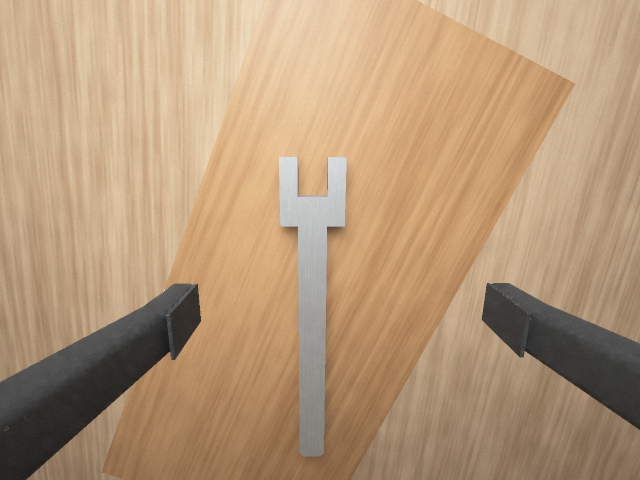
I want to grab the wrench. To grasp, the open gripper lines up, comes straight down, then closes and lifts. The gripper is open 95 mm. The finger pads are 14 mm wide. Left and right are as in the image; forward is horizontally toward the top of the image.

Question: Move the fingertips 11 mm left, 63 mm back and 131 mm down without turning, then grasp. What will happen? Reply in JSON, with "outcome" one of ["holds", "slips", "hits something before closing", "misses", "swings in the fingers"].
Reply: {"outcome": "holds"}
